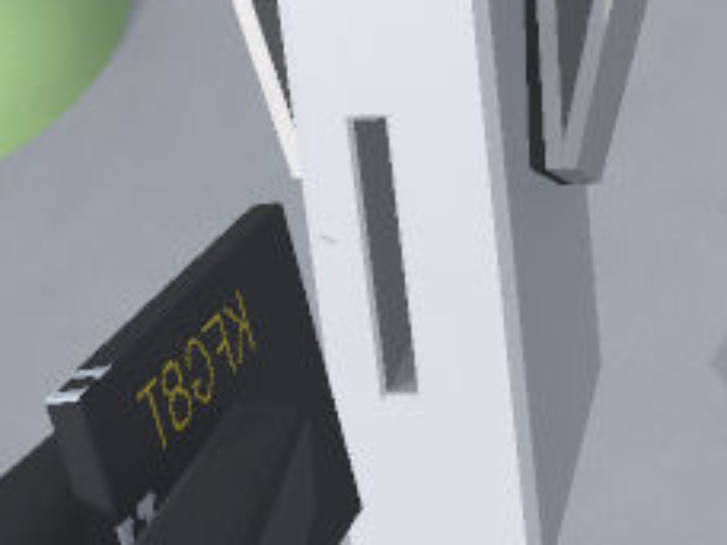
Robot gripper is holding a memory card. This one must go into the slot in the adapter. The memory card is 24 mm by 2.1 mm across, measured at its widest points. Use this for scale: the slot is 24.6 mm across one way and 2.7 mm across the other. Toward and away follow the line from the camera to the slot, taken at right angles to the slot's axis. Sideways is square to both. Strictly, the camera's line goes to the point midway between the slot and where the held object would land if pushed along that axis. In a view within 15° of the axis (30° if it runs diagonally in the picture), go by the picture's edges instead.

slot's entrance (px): (385, 261)
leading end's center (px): (310, 359)
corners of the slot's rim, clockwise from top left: (351, 121), (385, 120), (417, 395), (386, 396)
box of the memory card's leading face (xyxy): [253, 200, 363, 509]
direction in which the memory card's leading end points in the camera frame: [0.08, -0.35, 0.93]
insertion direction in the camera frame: [-0.02, -0.35, 0.94]
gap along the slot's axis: 25 mm
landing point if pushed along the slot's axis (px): (382, 238)
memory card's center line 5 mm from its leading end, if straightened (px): (293, 388)
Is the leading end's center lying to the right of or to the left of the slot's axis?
left
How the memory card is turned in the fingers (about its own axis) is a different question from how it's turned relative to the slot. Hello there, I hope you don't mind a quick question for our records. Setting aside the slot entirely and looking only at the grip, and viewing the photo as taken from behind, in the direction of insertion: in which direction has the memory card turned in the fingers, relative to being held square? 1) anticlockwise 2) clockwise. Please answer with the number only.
1
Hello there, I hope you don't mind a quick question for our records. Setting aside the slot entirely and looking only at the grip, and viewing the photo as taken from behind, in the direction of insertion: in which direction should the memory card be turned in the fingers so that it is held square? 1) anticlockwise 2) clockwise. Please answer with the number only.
2
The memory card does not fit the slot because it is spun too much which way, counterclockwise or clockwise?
counterclockwise
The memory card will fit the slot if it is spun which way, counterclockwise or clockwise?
clockwise
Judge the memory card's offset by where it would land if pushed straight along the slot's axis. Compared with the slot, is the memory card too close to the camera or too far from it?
Too close
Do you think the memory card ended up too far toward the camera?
Yes
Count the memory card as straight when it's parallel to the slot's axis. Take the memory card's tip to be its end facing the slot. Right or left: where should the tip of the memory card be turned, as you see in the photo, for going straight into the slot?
left
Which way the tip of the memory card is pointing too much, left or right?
It points too much to the right.
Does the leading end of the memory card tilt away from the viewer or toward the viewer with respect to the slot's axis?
toward
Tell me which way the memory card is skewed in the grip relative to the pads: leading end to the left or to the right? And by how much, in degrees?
right, 5.5 degrees
